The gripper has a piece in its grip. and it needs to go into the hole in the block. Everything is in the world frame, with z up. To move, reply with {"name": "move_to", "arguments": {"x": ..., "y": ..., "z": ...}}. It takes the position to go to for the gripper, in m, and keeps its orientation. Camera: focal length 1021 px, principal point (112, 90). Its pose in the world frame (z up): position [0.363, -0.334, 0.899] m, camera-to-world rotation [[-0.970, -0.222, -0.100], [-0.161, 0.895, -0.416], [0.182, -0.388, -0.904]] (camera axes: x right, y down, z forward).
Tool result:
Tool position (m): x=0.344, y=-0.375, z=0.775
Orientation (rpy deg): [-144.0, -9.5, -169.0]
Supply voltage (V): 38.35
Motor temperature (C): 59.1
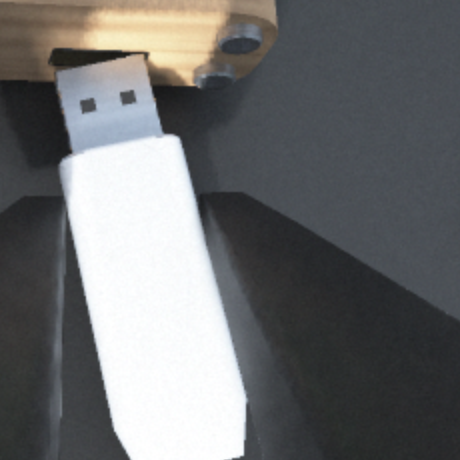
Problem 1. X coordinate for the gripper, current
0.344 m
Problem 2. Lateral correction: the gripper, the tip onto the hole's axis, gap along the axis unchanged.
{"name": "move_to", "arguments": {"x": 0.344, "y": -0.375, "z": 0.775}}
